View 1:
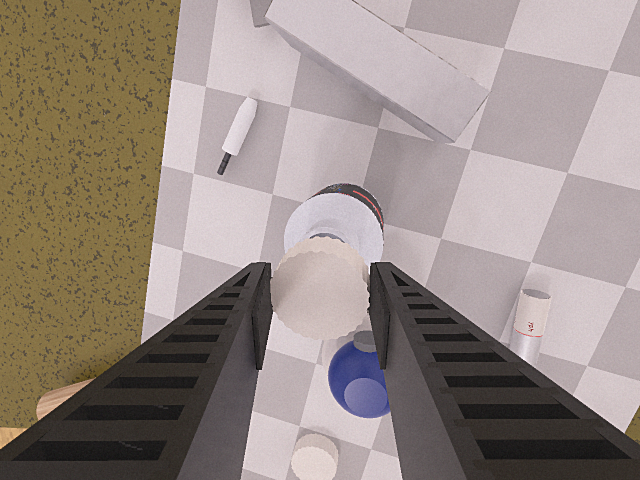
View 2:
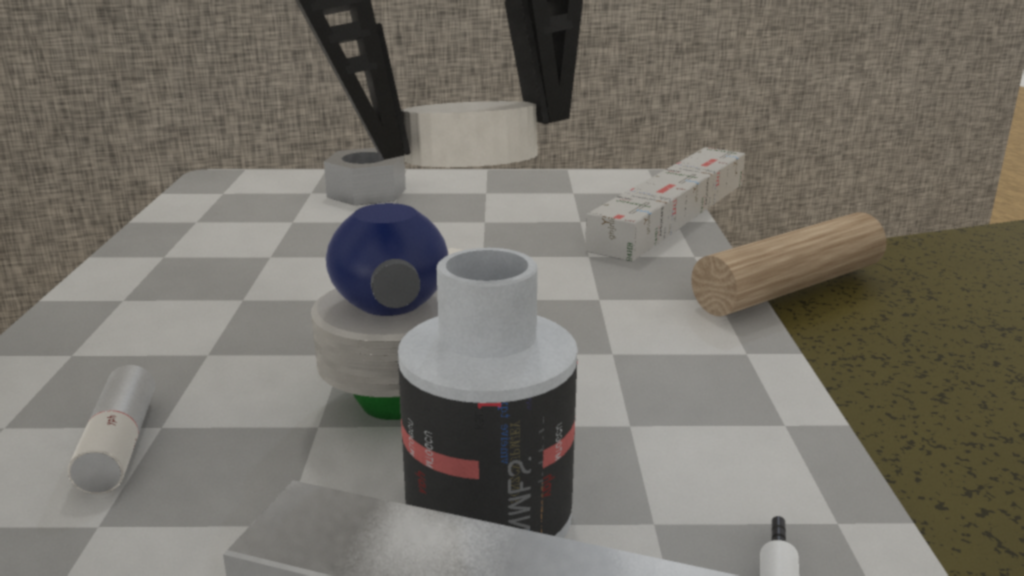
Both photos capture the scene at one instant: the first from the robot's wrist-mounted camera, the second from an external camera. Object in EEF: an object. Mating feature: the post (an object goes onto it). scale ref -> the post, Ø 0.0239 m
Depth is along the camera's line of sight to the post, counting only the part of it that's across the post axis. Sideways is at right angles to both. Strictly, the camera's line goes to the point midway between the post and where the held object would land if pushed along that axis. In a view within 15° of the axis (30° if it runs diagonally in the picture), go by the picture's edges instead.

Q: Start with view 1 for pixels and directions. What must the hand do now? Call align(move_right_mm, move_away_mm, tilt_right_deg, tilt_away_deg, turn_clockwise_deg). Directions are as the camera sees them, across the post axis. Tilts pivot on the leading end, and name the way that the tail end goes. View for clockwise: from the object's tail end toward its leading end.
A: align(-3.0, 1.9, -4, -7, 0)
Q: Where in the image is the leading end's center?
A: (323, 279)
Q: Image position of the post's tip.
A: (325, 257)
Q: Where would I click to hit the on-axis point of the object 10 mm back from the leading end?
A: (318, 295)
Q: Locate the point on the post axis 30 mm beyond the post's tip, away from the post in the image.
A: (310, 284)
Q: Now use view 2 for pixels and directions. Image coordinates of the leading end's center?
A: (471, 157)
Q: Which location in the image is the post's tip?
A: (487, 264)
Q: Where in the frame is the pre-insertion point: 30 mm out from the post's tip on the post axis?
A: (486, 140)
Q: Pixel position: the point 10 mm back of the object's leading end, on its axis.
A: (469, 112)
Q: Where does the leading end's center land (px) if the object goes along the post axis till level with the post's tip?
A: (473, 266)
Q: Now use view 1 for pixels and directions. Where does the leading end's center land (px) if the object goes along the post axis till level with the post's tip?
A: (334, 256)
